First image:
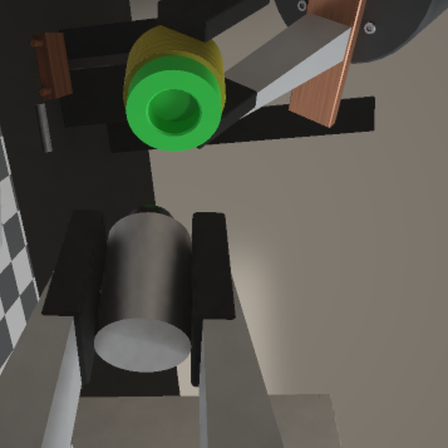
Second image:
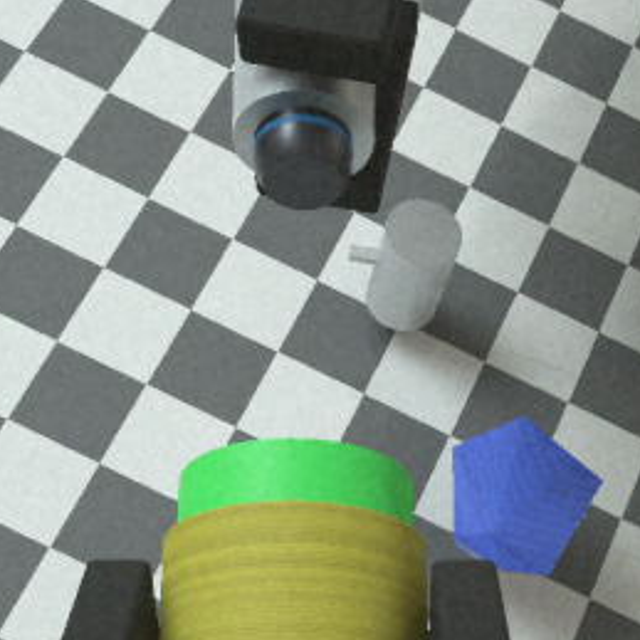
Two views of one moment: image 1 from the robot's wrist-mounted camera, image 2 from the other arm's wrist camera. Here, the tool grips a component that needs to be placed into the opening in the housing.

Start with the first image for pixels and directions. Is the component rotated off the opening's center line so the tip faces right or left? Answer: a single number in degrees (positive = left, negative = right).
0

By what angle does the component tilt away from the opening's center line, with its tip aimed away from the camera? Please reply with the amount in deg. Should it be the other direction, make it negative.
0

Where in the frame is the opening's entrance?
(173, 113)

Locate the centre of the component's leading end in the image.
(150, 221)

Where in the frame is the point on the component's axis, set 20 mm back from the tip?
(146, 288)

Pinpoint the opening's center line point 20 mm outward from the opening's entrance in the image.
(172, 156)

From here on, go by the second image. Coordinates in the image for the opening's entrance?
(296, 488)

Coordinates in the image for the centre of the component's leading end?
(302, 184)

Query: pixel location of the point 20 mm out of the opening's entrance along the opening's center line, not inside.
(298, 335)

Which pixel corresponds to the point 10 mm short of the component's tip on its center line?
(303, 120)

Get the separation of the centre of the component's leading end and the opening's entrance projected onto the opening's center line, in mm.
45

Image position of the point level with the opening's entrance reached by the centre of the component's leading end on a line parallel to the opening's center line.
(299, 502)

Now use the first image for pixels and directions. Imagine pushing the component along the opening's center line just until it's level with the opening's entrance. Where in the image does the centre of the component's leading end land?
(158, 112)

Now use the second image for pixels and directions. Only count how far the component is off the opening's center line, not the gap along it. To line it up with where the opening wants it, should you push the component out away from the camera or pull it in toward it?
Pull in

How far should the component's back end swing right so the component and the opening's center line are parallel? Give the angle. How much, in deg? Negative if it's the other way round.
0
